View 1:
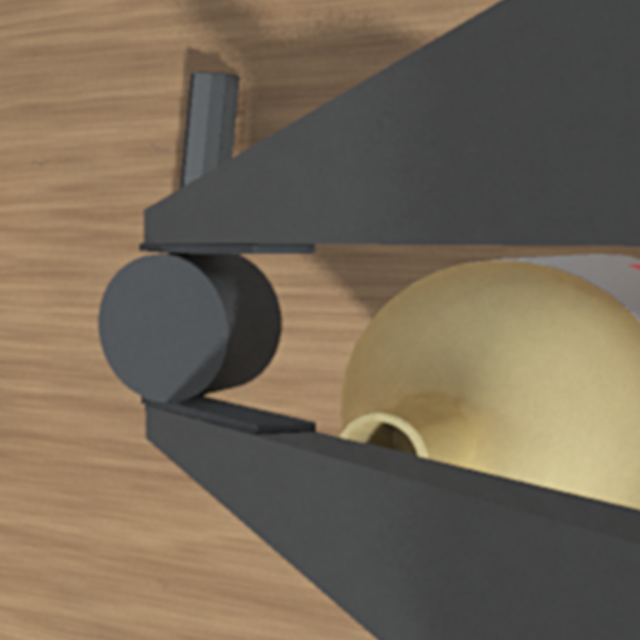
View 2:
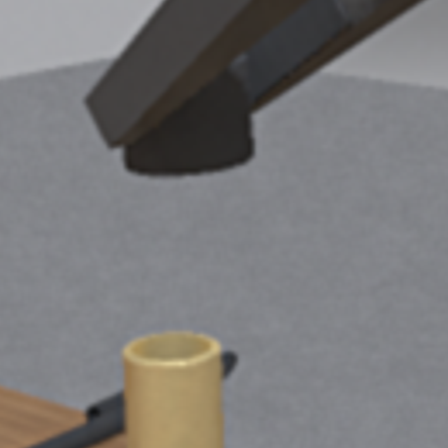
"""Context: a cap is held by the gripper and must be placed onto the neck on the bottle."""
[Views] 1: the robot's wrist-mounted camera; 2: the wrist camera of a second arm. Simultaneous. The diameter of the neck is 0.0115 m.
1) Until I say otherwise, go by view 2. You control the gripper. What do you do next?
Tilt the cap's tail end 4 deg right, pivoting on its leading end. Move the cap 3.2 mm left and 21.6 mm toward the camera. Then slide it straight on.

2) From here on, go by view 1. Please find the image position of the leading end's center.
(218, 318)

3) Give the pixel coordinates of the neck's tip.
(380, 459)

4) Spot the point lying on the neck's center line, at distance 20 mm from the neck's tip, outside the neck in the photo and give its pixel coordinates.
(314, 481)

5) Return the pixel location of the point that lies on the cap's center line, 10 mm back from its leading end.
(174, 326)

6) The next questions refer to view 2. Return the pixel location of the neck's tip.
(171, 347)

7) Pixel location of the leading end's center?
(190, 162)

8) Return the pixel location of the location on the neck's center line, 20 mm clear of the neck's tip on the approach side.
(164, 183)

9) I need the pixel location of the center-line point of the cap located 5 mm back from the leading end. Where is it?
(186, 123)

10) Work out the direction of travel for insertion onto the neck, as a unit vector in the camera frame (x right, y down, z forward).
[0.00, 0.96, 0.27]

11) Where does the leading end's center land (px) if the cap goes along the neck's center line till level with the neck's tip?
(195, 292)

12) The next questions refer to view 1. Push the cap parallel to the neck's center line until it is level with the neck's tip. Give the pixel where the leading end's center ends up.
(280, 312)
